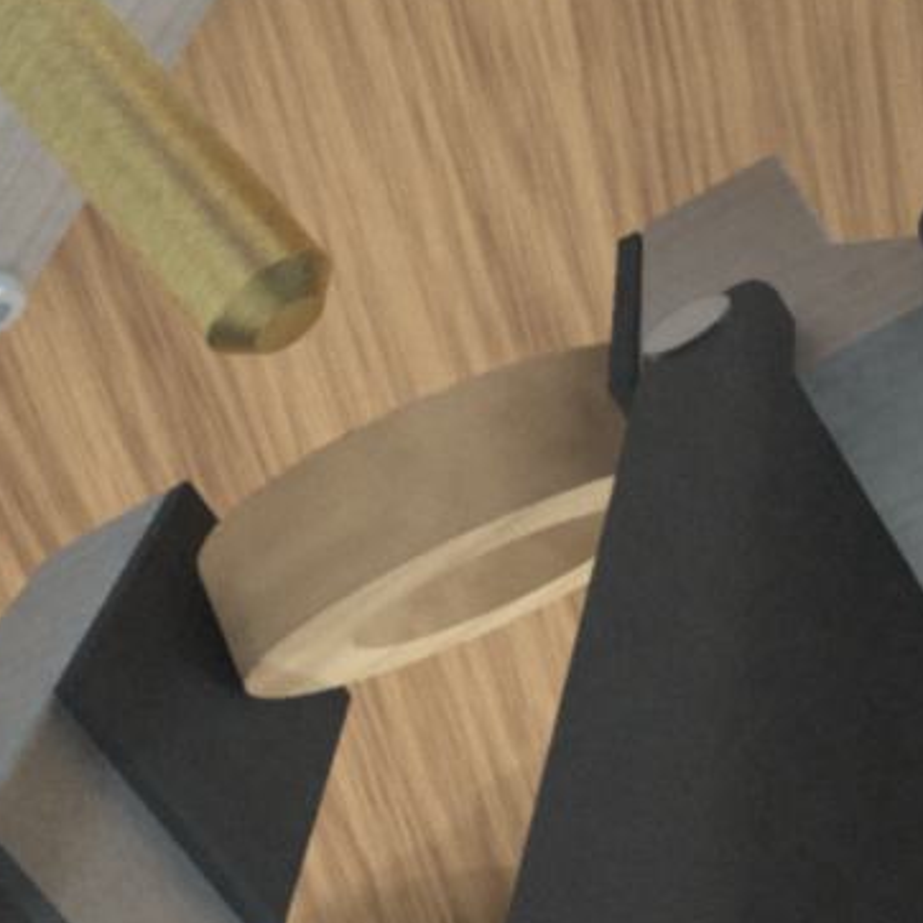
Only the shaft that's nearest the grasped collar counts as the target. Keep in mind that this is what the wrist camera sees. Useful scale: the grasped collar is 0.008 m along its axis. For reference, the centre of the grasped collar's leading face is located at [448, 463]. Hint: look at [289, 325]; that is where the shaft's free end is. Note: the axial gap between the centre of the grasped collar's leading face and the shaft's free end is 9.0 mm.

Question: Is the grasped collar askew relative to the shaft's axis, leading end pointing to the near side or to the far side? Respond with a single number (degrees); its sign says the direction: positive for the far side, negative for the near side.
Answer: -3
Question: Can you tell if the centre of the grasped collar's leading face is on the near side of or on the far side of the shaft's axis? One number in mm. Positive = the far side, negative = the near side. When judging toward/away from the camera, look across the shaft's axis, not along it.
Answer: 11.4
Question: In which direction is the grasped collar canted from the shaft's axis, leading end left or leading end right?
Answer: right
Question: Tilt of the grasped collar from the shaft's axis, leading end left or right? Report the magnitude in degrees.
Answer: 16° right
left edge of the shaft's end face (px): [256, 352]
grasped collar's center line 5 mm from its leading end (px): [479, 534]
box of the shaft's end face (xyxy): [253, 296, 324, 354]
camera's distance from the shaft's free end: 10.9 cm
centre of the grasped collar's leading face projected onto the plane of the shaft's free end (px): [361, 361]
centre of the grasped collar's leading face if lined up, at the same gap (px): [384, 437]
